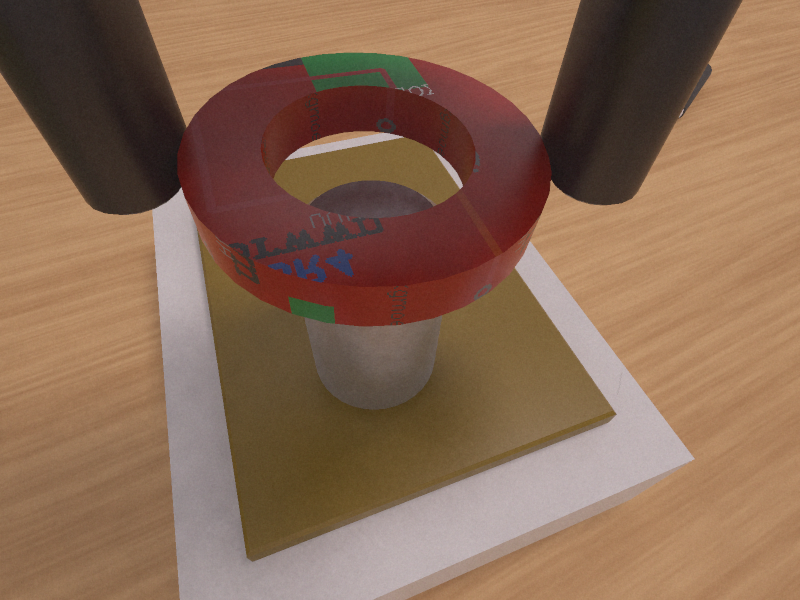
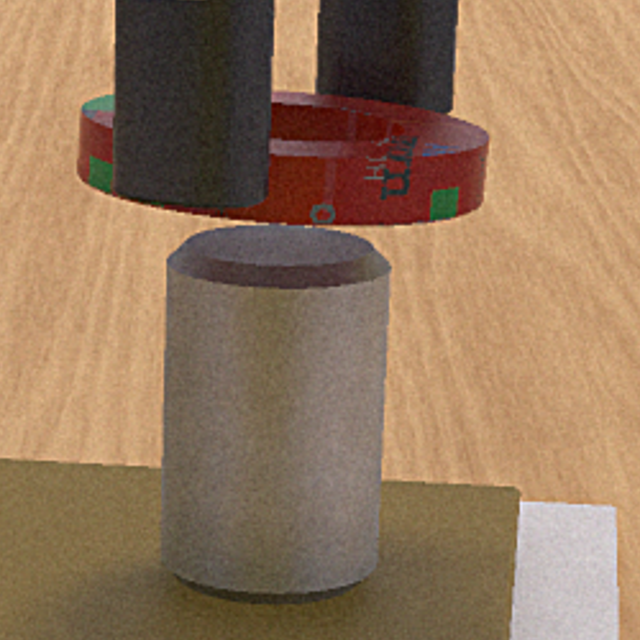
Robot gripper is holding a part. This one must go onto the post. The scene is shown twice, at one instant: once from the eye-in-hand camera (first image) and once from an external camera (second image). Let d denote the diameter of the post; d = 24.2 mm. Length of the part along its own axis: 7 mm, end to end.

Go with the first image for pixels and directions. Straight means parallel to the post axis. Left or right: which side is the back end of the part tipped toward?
Right
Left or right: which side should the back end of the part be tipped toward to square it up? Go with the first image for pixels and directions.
Left
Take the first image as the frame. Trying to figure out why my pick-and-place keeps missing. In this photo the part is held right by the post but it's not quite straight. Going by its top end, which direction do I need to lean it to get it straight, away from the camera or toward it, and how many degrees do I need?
Away from the camera, 2°
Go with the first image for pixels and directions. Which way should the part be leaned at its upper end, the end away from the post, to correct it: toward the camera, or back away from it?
Back away from it
